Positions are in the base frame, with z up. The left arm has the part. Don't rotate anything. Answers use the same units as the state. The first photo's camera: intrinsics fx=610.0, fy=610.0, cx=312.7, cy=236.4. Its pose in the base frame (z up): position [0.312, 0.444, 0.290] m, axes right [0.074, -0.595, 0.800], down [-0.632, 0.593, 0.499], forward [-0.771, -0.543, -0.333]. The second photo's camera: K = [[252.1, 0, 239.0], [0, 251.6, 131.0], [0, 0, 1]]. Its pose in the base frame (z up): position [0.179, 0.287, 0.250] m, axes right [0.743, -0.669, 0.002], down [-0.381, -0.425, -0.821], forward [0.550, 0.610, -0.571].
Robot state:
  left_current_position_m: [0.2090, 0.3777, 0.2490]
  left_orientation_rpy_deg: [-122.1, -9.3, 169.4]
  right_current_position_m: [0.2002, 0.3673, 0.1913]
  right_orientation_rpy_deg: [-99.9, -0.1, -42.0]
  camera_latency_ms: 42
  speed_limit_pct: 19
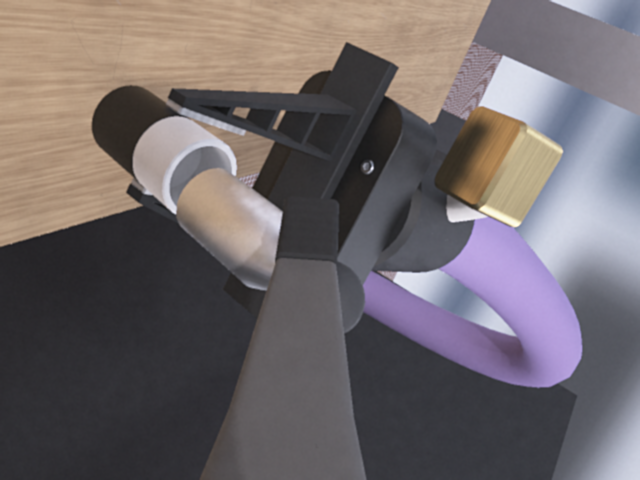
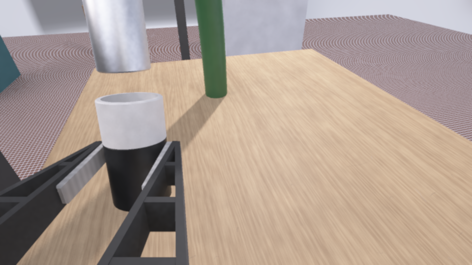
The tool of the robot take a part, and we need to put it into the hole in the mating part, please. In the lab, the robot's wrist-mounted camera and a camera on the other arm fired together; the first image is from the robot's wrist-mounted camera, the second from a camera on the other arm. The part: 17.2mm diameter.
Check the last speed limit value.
19%

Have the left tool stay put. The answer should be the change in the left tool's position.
[0.0000, 0.0000, 0.0000]

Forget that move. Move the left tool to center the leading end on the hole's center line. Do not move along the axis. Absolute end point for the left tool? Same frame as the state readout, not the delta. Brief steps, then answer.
Now at [0.2090, 0.3777, 0.2490]
Move by [-0.0008, -0.0039, 0.0010]
x: 0.2090 - 0.0008 = 0.2082
y: 0.3777 - 0.0039 = 0.3738
z: 0.2490 + 0.0010 = 0.2500
Answer: [0.2082, 0.3738, 0.2500]
